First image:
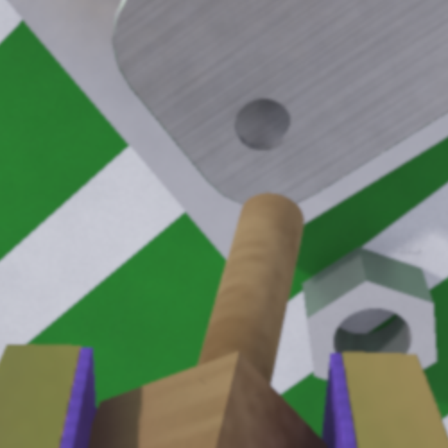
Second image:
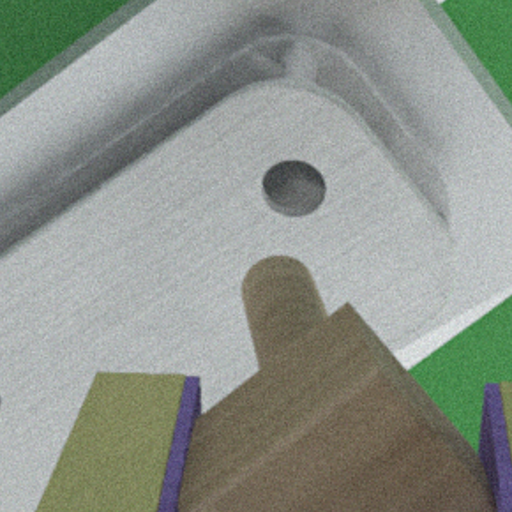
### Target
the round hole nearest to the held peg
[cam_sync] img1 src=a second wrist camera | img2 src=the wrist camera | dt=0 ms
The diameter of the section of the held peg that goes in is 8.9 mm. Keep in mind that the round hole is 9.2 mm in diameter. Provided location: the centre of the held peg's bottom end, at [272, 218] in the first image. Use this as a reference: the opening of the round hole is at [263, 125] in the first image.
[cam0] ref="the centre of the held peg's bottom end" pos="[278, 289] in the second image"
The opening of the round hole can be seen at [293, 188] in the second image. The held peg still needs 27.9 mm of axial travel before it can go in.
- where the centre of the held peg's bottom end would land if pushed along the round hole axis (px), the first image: [265, 133]
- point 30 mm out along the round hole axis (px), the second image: [280, 310]
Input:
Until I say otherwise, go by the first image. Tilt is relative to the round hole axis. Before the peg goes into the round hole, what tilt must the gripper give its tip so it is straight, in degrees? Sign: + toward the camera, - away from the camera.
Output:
-10°
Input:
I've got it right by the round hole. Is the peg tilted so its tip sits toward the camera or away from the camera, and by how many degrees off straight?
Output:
Tip toward the camera, 10°
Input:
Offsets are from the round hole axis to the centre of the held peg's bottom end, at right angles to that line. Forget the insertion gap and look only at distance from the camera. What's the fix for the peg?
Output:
Move it toward the camera.
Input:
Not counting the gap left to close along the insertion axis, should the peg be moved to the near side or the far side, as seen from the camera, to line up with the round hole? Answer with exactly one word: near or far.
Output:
near
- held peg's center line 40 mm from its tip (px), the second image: [333, 460]
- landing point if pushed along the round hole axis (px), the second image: [290, 179]
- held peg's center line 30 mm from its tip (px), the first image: [232, 384]
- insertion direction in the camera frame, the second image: [0.02, -0.53, 0.85]
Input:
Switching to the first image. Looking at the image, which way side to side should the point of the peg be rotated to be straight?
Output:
Left
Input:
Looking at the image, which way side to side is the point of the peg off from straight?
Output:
Right
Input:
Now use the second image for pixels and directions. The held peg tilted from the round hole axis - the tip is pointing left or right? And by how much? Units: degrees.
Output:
left, 9°
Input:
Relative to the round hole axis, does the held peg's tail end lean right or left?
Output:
right
